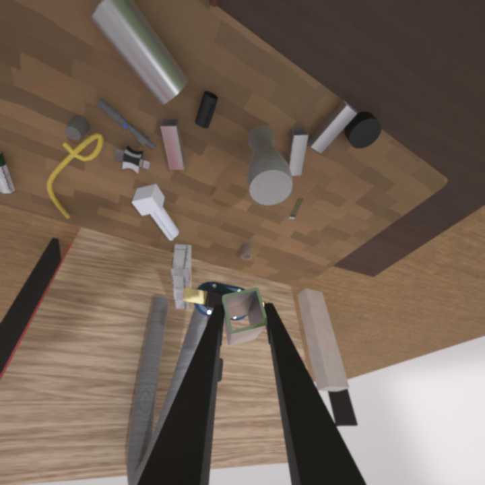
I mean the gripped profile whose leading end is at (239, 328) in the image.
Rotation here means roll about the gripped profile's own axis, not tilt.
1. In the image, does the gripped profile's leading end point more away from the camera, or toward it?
Away
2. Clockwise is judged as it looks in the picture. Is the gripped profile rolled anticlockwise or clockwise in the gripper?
Anticlockwise
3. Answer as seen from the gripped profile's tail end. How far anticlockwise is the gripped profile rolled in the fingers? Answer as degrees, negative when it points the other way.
12
